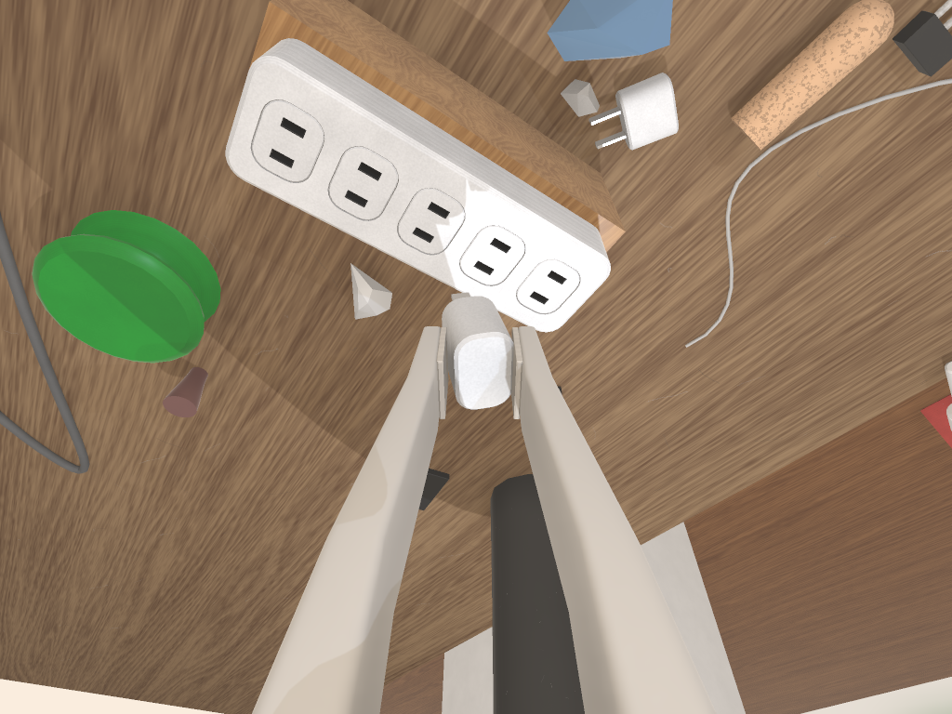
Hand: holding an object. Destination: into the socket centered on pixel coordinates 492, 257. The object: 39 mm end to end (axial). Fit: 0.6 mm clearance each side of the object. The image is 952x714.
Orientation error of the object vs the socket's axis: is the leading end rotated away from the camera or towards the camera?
away

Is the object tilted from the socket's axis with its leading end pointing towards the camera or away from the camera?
away

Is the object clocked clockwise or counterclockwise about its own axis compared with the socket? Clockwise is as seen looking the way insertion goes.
counterclockwise

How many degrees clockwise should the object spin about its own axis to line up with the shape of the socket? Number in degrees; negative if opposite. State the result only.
32

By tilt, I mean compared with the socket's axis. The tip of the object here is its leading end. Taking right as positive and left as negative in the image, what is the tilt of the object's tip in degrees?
-12°

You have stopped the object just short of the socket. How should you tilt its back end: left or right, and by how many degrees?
Left, 12°

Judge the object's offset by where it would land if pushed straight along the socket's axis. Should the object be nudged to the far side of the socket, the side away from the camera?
Yes

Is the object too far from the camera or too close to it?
Too close to the camera, by 1.8 mm.

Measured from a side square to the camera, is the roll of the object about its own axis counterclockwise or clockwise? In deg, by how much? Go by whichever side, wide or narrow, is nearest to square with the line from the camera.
clockwise, 17°
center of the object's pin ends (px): (460, 310)
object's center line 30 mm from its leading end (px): (478, 357)
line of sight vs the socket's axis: 31°
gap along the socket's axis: 39.1 mm
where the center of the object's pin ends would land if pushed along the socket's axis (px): (462, 253)
